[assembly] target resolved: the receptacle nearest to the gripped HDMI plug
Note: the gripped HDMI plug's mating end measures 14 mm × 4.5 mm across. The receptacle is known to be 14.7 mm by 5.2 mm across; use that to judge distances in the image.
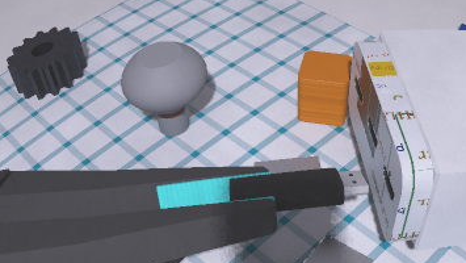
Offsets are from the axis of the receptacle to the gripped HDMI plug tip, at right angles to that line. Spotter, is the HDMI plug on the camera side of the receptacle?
No
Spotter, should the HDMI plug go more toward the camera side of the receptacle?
Yes
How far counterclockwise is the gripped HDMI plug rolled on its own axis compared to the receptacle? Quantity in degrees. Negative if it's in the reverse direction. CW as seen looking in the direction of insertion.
25
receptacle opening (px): [388, 183]
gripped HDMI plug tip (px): [364, 183]
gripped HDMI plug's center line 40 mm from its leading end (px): [252, 194]
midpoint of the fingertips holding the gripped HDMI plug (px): [272, 197]
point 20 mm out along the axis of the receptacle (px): [333, 188]
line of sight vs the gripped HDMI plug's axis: 78°
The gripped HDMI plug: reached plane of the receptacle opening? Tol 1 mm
no
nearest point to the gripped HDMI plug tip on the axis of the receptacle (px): [366, 185]
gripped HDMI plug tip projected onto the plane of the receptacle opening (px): [385, 181]
